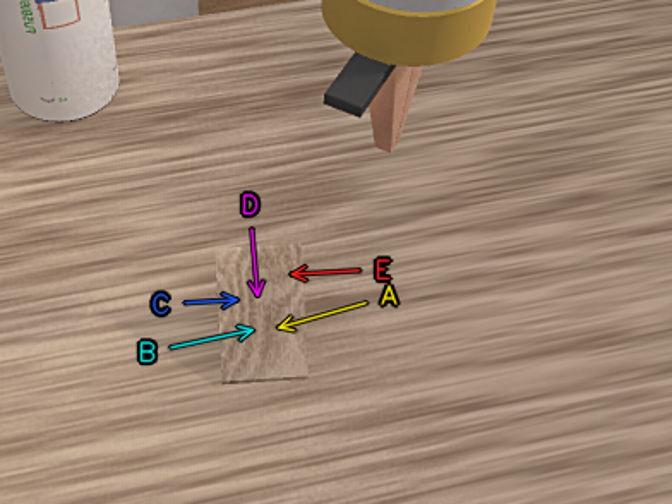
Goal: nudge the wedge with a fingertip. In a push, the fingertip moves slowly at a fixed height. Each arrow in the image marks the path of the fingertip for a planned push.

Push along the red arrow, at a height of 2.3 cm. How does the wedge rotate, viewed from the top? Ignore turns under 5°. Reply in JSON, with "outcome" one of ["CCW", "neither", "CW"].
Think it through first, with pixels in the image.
The push goes from (359, 270) to (292, 274).
In the image, it goes mostly left.
The center of mass is at (260, 309). Projected to the push's height, it's at (260, 301).
The push's line passes above the center of mass.
Pushing left, above the center of mass, turns it counterclockwise.
Answer: {"outcome": "CCW"}
